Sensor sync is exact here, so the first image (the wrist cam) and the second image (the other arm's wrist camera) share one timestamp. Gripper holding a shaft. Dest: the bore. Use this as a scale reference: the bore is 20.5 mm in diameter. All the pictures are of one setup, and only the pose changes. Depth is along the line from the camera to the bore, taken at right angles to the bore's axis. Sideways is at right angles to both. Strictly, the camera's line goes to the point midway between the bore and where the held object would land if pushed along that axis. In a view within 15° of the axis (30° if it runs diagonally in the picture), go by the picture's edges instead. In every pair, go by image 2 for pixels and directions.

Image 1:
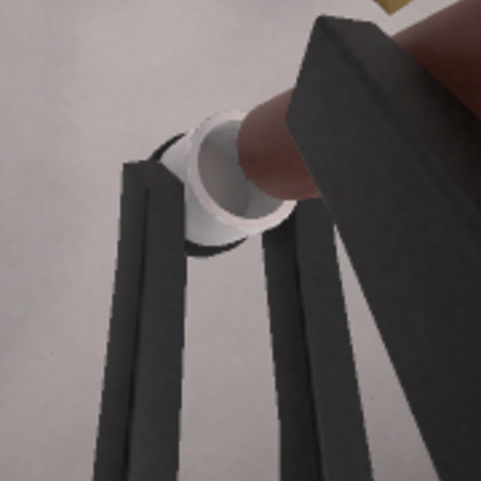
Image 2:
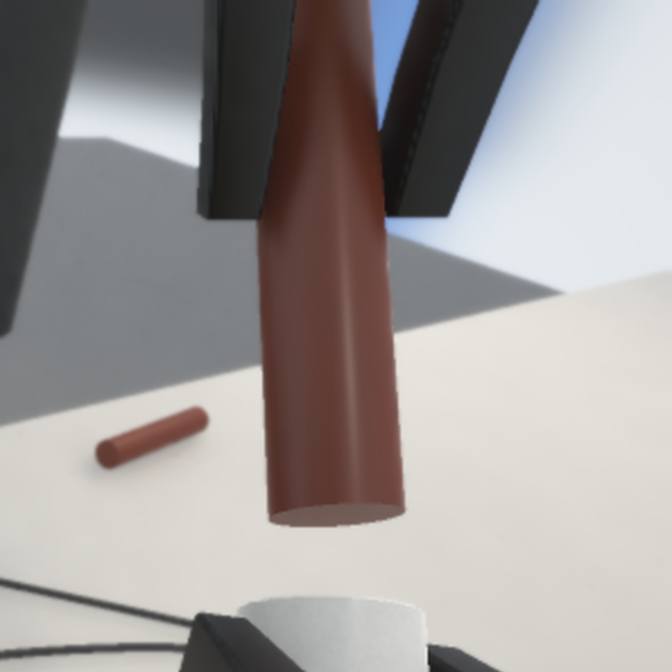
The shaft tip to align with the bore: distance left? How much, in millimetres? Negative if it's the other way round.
+1.5
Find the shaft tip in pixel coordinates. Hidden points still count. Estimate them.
[333, 516]
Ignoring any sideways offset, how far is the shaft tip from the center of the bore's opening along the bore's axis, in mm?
15.8 mm

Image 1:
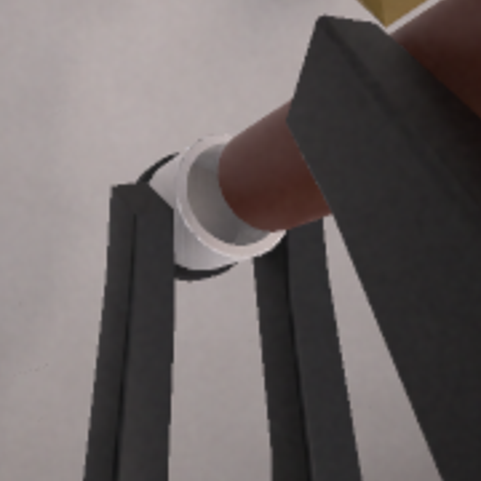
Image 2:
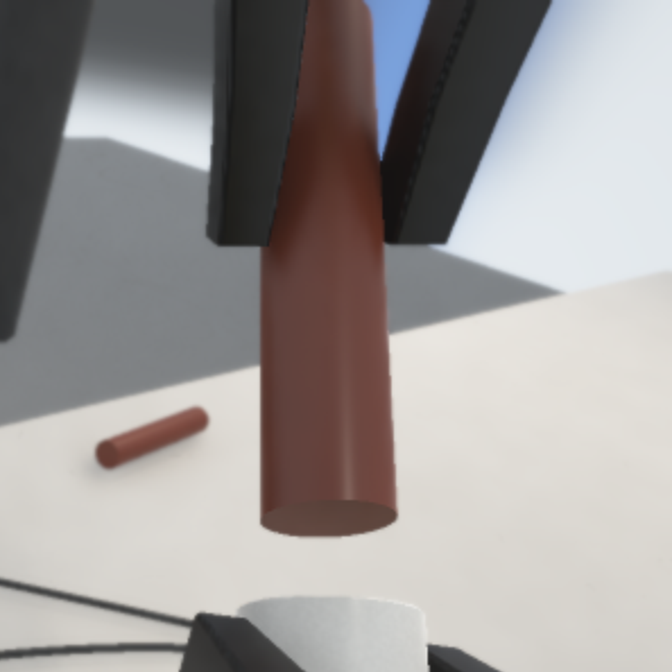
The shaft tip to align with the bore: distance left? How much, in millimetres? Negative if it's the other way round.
+0.4
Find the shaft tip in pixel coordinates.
[325, 520]
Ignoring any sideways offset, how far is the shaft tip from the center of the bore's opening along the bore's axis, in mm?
14.8 mm

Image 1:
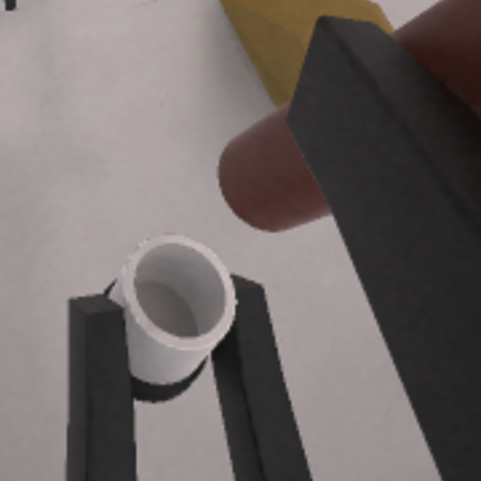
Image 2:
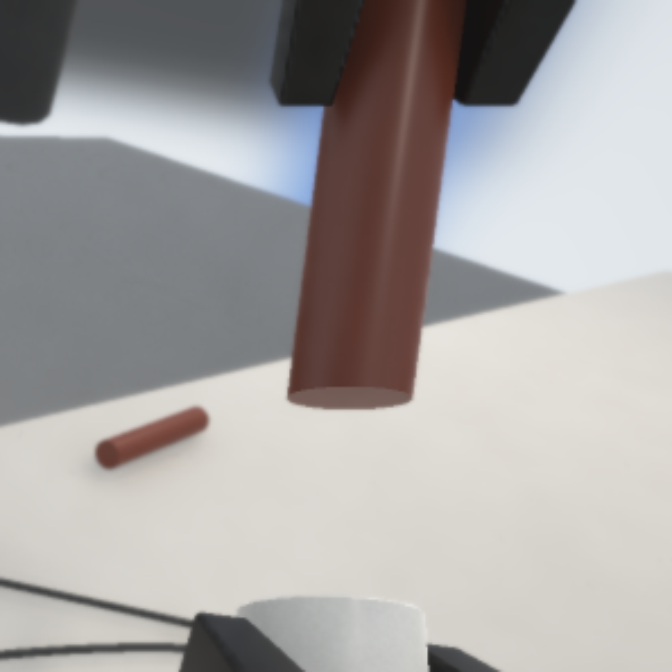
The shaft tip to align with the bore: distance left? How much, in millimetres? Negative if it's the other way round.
+4.0
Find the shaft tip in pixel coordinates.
[347, 399]
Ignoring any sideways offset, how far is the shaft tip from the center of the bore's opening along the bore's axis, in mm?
39.3 mm

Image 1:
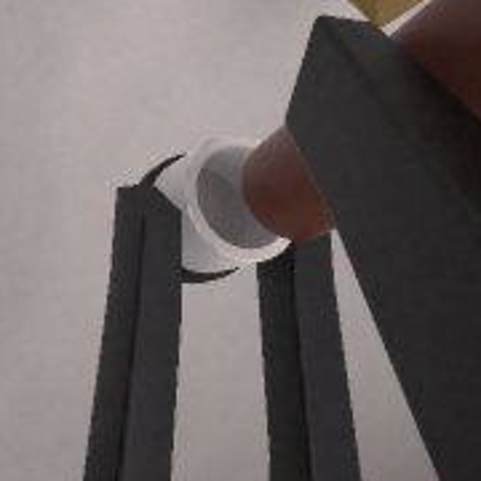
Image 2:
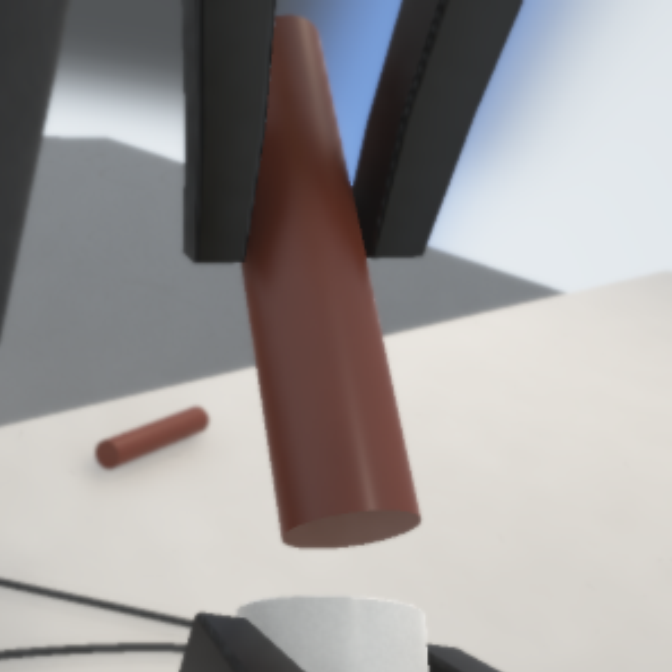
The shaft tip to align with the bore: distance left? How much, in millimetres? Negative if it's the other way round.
+3.5
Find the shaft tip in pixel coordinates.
[348, 531]
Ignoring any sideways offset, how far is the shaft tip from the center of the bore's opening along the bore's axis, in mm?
13.1 mm

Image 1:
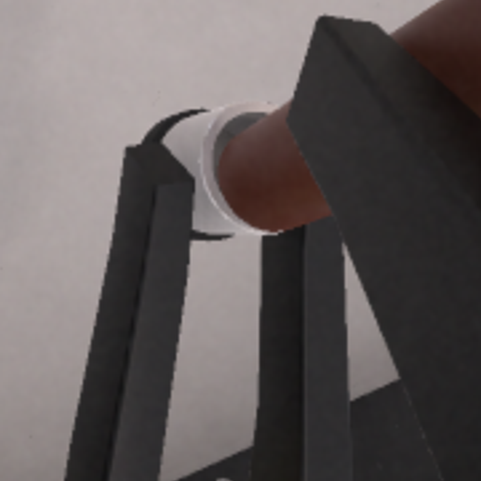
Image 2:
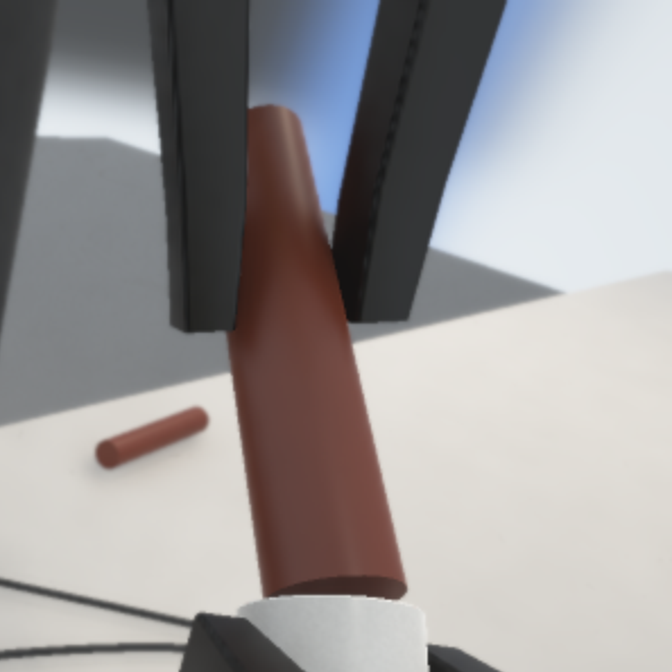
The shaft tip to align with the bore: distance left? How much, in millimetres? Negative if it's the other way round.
+1.1
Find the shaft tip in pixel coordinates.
[332, 598]
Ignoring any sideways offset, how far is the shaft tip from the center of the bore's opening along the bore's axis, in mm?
1.7 mm

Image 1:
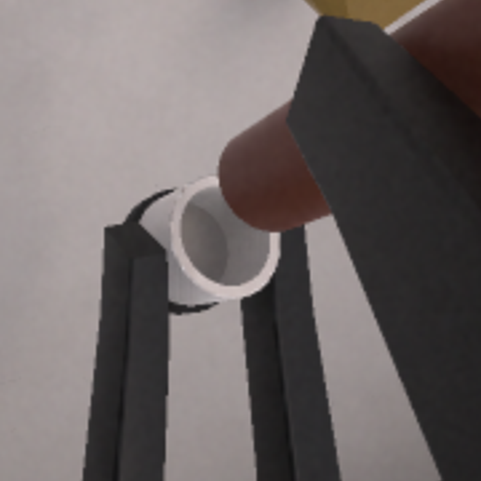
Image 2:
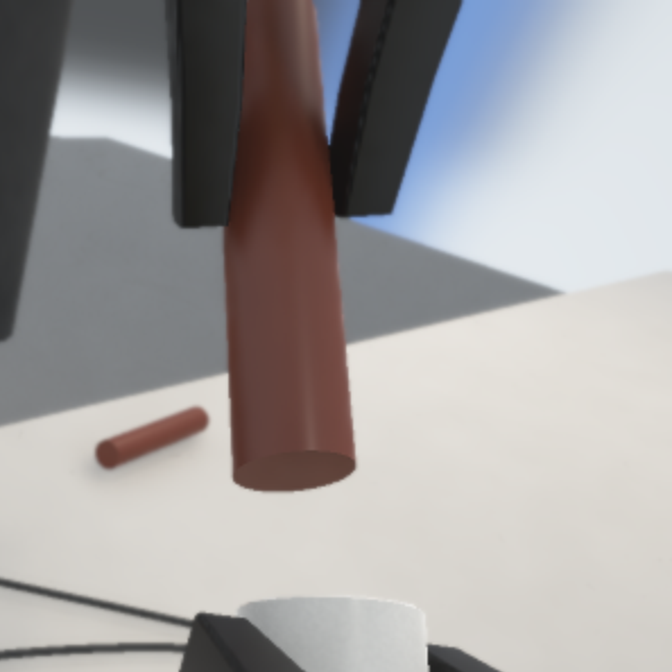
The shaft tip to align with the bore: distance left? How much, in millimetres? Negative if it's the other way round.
-4.3
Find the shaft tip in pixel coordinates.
[292, 473]
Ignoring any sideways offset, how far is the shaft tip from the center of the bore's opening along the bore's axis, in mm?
25.2 mm
